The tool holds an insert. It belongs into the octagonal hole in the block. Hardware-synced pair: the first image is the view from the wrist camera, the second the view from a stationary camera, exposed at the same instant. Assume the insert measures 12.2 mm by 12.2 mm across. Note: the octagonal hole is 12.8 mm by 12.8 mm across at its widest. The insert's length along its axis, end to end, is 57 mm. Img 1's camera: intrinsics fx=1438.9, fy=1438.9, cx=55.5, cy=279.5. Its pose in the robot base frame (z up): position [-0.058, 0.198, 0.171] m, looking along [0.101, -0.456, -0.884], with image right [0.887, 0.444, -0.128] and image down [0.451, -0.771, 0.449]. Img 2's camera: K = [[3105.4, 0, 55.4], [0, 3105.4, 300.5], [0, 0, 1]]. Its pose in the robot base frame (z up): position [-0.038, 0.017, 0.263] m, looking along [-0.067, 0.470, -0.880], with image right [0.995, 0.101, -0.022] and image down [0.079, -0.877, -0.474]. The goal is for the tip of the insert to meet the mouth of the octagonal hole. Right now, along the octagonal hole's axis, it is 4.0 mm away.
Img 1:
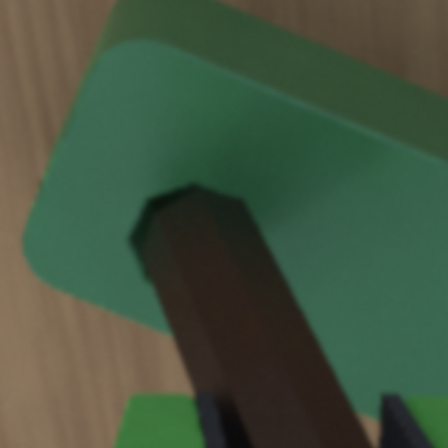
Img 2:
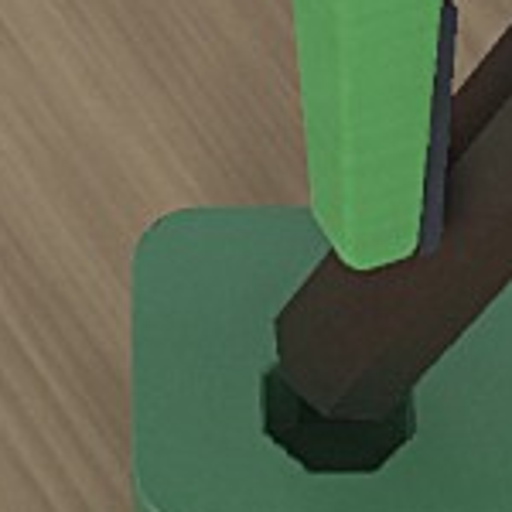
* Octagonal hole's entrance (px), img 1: (192, 242)
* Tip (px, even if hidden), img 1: (199, 240)
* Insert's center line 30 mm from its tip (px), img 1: (281, 418)
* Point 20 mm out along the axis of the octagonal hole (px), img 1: (182, 329)
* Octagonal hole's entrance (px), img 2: (340, 402)
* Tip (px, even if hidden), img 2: (342, 355)
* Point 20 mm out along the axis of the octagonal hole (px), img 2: (354, 289)
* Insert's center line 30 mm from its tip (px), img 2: (488, 186)
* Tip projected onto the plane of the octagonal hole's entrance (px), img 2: (339, 376)
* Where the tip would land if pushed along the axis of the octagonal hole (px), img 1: (201, 224)
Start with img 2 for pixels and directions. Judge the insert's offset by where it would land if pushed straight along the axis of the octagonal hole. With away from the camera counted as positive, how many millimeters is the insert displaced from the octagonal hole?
2.4 mm
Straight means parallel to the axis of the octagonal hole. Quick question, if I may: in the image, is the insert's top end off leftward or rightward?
It is off 18° rightward.
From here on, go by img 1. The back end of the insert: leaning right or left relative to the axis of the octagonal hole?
Right
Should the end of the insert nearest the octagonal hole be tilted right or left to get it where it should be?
right
